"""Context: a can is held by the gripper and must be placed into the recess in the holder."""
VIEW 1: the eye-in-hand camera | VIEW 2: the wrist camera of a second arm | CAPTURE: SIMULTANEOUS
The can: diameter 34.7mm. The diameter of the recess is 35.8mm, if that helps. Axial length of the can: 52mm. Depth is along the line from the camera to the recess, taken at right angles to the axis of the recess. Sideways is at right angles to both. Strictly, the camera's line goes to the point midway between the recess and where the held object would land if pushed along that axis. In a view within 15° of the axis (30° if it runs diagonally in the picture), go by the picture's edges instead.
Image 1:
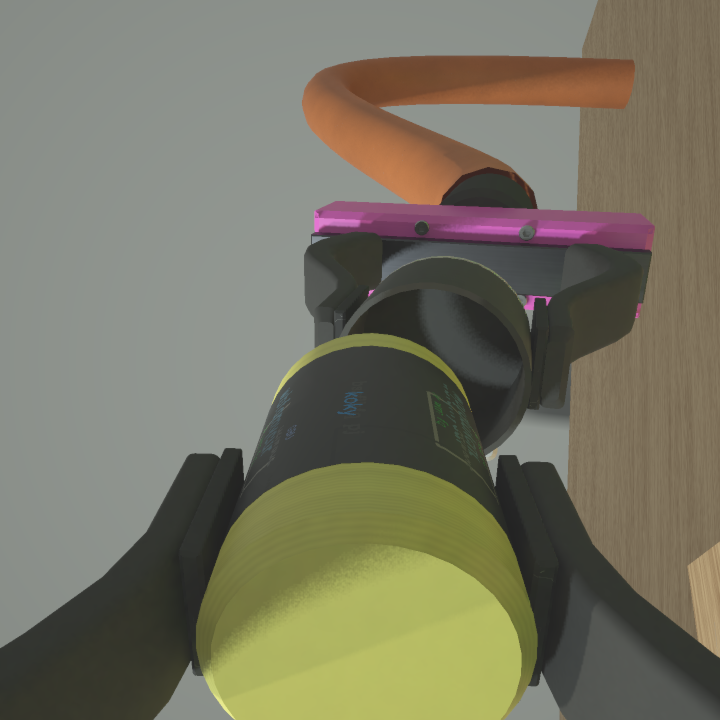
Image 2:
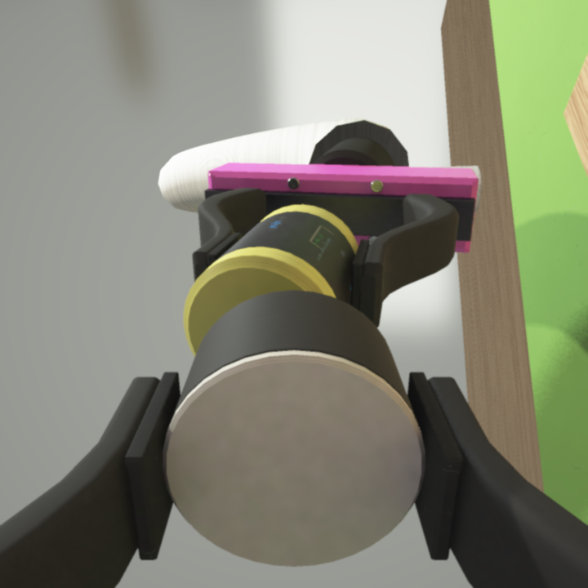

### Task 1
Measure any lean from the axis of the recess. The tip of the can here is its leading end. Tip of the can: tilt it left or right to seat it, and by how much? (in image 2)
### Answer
Right by 12°

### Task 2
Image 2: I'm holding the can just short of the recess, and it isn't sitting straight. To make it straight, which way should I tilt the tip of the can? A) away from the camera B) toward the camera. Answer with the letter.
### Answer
B

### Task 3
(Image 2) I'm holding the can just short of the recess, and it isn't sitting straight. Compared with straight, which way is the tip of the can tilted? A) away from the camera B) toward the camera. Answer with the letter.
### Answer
A

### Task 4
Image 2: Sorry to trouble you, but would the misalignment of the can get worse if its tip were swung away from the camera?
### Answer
Yes

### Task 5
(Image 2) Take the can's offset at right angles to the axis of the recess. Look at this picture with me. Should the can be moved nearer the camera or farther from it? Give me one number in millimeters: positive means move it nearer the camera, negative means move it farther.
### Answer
-2.4 mm

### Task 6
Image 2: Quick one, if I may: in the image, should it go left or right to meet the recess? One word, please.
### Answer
right

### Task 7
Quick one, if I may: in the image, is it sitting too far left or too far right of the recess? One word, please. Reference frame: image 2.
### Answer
left

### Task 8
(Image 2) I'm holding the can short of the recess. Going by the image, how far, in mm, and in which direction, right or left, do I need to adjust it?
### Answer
8.3 mm, right
